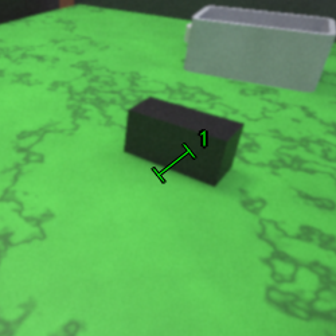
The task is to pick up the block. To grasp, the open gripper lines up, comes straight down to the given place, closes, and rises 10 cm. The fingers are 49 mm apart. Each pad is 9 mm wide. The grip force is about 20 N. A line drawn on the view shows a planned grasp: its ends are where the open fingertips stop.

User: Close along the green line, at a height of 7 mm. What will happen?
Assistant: A finger hits the block on the way in.
